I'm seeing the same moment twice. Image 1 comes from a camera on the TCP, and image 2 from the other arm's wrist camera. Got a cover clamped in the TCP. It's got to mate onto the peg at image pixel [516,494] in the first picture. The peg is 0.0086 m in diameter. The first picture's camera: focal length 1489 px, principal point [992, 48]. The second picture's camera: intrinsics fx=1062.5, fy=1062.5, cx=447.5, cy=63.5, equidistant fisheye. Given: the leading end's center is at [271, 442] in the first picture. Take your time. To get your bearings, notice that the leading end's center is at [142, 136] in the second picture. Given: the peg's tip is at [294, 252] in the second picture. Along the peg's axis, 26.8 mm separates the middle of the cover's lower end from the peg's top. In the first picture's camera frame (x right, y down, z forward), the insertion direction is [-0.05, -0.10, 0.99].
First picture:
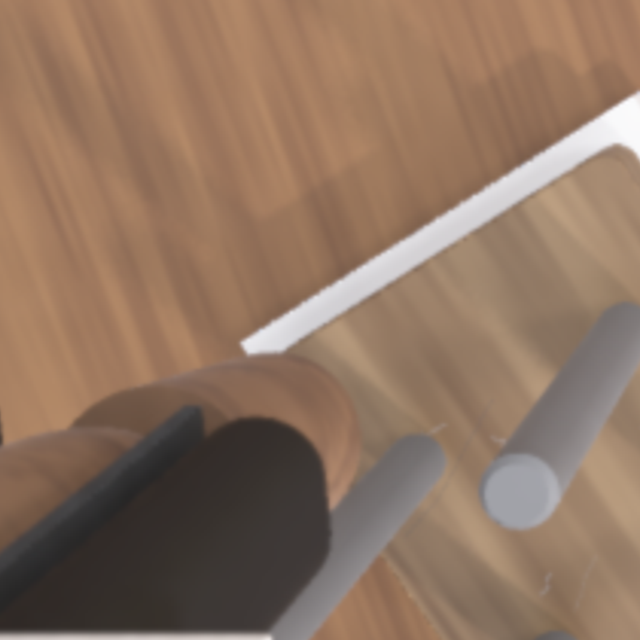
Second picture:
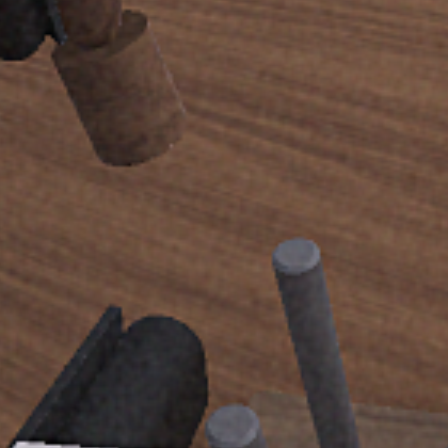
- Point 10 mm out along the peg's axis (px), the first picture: [490, 534]
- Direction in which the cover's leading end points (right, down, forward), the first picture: [0.00, 0.06, 1.00]
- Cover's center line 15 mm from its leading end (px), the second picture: [108, 59]
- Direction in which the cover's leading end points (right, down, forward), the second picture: [0.21, 0.83, 0.52]
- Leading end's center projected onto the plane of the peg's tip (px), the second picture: [178, 252]
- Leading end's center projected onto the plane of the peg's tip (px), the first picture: [379, 350]

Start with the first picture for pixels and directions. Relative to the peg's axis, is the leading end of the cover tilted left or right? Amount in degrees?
3° right

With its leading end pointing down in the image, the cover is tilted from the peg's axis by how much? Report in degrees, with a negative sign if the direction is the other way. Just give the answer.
9

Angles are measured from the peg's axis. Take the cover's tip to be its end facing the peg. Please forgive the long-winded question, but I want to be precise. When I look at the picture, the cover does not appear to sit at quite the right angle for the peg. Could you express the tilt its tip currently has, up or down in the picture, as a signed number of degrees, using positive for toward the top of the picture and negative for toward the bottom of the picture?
-9°

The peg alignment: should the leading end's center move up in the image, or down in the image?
Down

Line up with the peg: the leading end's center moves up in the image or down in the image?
Down

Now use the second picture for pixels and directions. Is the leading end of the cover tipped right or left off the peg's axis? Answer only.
Right

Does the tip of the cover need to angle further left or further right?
Further left
